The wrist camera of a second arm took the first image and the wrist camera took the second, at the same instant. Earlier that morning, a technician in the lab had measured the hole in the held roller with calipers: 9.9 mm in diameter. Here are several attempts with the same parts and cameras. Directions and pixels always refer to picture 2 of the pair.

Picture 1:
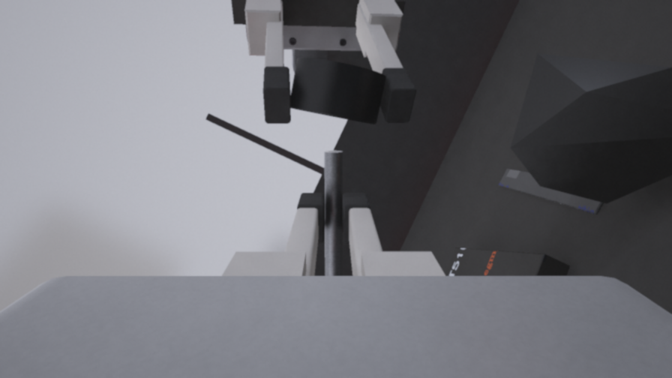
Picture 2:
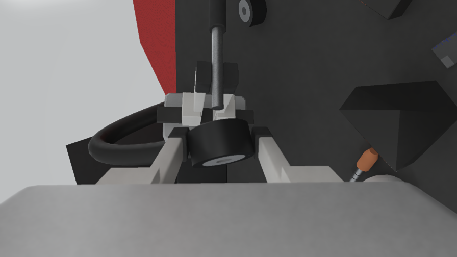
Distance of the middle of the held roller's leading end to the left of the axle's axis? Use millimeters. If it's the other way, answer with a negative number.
0.1
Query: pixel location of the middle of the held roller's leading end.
(217, 128)
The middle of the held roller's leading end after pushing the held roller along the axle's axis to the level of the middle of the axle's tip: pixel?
(217, 106)
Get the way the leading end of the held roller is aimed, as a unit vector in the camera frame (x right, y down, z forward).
[-0.20, -0.94, 0.27]

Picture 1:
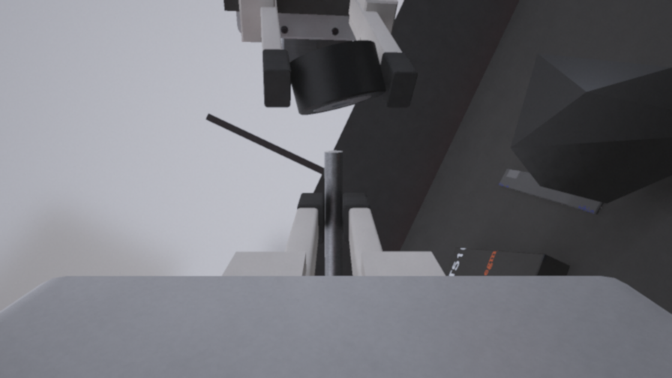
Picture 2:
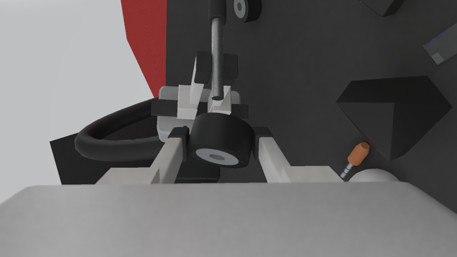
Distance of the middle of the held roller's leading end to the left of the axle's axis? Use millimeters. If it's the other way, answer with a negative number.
-4.3
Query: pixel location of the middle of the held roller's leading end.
(224, 127)
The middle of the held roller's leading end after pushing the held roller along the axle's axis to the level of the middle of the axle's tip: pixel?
(224, 97)
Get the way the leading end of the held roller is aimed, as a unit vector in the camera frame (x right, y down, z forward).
[0.21, -0.89, 0.41]
